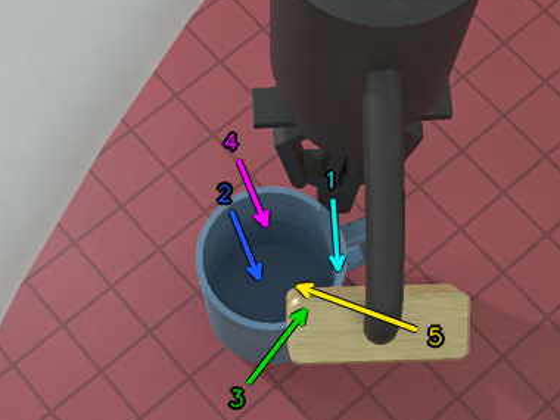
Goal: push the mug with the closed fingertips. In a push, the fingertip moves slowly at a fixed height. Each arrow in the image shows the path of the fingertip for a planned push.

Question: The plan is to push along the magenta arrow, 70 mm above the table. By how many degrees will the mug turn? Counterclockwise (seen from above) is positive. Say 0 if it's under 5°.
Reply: 0
